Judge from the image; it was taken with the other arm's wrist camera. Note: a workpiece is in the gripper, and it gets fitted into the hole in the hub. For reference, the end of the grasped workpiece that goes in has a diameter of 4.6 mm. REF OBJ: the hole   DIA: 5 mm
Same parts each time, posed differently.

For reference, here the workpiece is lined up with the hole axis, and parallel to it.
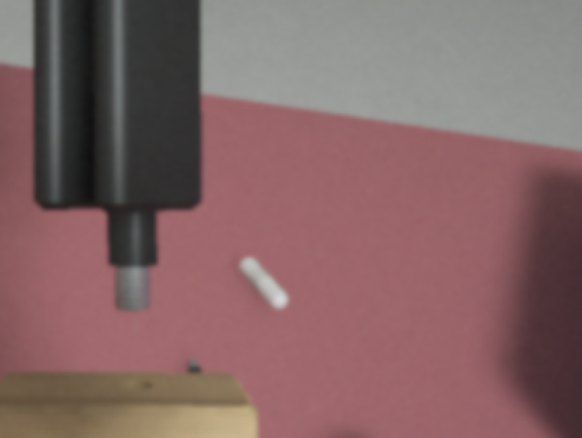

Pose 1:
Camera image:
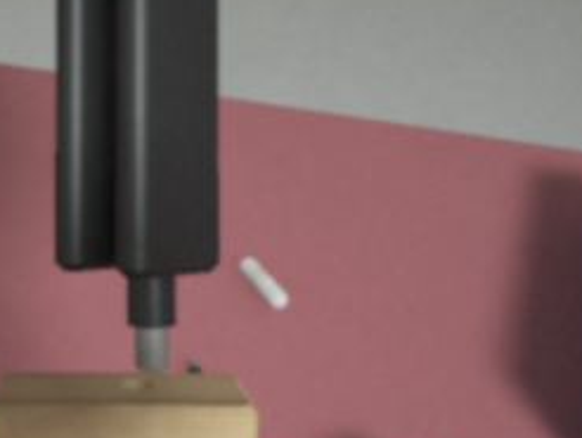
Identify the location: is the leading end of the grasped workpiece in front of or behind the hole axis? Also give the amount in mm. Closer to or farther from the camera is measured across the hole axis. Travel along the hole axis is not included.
2 mm behind

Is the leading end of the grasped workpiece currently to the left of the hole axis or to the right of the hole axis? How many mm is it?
3 mm right

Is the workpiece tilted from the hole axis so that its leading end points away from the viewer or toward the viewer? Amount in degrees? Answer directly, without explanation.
0.8 degrees toward

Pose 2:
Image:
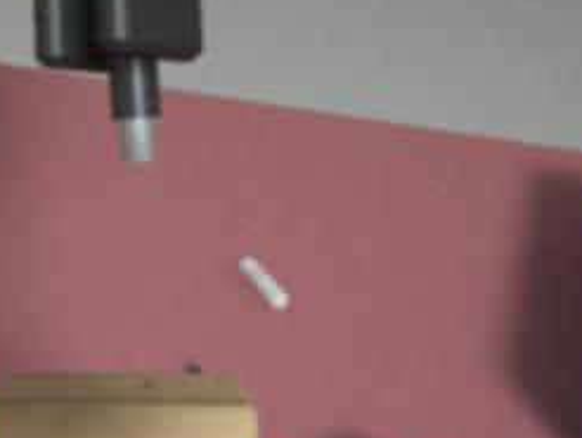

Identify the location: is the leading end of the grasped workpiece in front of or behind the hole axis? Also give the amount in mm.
1 mm behind

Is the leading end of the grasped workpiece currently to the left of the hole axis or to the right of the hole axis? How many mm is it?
1 mm right

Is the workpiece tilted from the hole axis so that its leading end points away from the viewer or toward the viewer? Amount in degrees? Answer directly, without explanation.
4.1 degrees away

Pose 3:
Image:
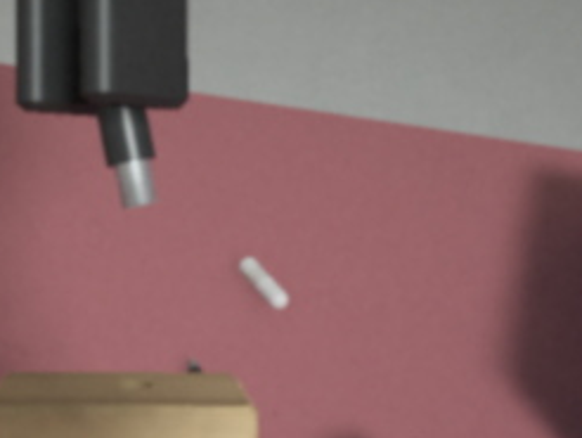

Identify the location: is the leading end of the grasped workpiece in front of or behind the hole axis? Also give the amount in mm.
1 mm in front

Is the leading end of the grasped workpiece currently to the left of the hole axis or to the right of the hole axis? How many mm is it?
1 mm right

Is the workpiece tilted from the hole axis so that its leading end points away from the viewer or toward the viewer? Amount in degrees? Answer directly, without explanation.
1.9 degrees toward

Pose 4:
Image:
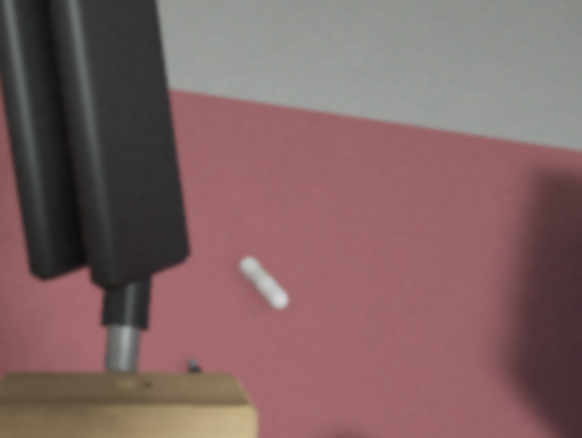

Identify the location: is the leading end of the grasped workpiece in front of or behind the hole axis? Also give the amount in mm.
2 mm behind

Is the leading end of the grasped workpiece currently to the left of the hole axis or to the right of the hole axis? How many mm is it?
2 mm left

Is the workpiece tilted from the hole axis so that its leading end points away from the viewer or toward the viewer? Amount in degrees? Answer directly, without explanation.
16.1 degrees toward

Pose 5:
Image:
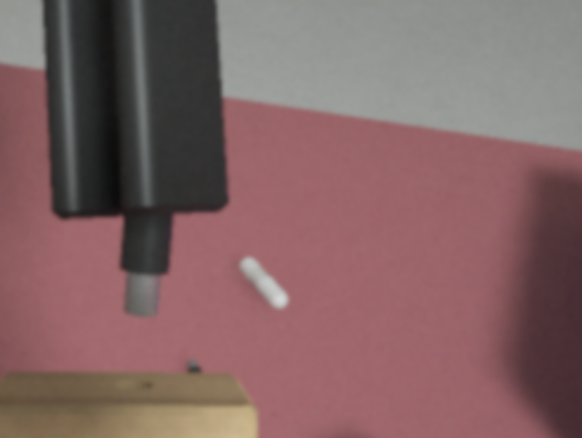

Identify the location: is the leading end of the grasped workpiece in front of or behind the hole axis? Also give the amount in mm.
1 mm behind

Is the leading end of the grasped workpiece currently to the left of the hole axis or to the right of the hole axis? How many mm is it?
1 mm right

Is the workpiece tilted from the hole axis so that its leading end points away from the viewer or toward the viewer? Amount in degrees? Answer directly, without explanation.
4.8 degrees away

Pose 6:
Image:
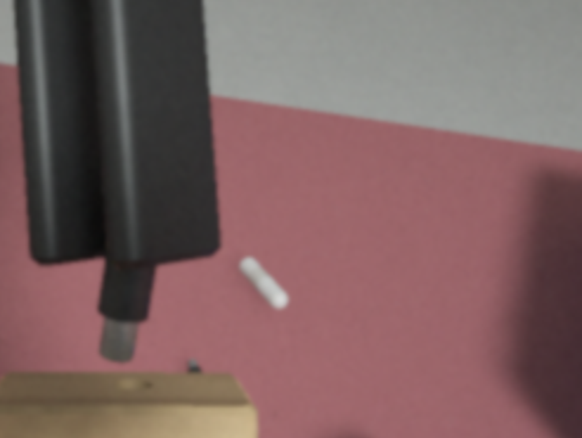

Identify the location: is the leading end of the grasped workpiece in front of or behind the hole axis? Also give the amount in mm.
2 mm in front

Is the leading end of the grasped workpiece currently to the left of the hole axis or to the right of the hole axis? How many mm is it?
2 mm left

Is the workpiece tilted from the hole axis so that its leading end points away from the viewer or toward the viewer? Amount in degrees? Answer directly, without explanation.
10.3 degrees away

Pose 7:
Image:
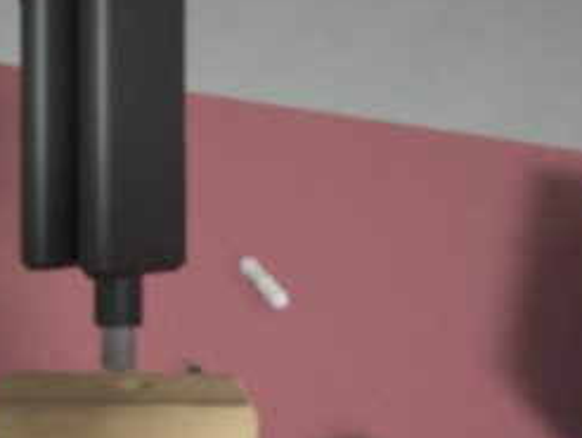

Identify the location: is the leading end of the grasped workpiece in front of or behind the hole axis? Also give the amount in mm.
1 mm behind

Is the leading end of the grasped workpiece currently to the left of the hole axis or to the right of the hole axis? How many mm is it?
2 mm left

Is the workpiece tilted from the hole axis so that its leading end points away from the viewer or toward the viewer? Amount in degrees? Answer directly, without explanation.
0.0 degrees
